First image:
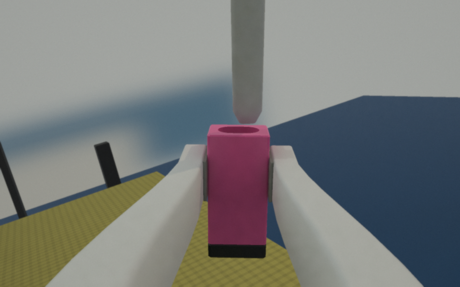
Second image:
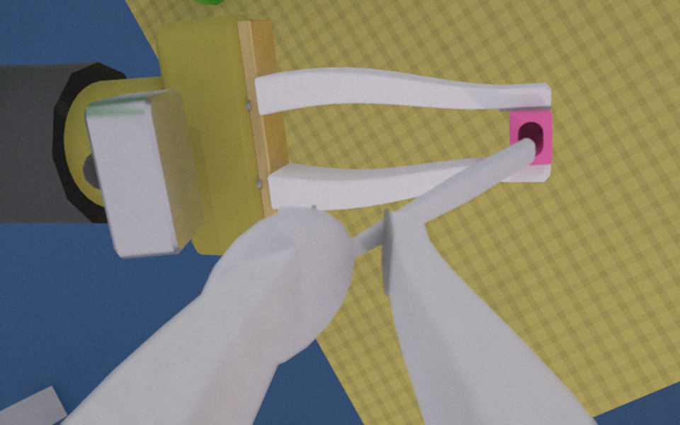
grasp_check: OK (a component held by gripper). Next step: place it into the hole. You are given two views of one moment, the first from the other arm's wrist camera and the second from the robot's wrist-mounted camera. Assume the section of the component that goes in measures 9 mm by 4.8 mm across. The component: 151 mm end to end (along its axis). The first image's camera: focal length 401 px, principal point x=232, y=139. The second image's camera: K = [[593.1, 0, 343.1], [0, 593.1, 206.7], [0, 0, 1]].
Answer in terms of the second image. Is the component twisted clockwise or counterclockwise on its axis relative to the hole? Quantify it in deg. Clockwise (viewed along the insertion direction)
3° counterclockwise
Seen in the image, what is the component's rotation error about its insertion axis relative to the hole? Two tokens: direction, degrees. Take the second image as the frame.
anticlockwise 3
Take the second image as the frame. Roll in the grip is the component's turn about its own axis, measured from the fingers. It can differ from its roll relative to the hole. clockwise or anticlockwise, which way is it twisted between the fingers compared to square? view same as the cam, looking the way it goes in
anticlockwise
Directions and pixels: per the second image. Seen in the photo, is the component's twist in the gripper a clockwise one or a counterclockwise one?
It's a counterclockwise twist.
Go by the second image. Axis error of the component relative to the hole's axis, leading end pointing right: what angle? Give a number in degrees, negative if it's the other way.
+19
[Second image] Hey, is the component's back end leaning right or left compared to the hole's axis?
Left
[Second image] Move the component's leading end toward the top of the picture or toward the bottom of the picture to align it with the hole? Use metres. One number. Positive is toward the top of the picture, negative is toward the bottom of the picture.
+0.0027
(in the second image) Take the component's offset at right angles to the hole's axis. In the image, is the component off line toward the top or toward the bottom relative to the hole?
Toward the bottom
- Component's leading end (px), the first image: x=247, y=121
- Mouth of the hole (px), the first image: x=238, y=129
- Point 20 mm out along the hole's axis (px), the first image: x=239, y=65
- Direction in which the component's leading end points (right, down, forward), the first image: [0.02, 0.83, 0.56]
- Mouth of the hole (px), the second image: x=530, y=139
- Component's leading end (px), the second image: x=531, y=148
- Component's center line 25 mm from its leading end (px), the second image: x=504, y=163
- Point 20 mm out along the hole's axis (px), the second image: x=530, y=152
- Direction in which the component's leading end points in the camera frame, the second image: [0.59, -0.27, 0.76]
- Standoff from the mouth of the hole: 0.0027 m
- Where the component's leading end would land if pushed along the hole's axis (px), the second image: x=531, y=147
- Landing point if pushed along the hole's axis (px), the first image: x=247, y=129
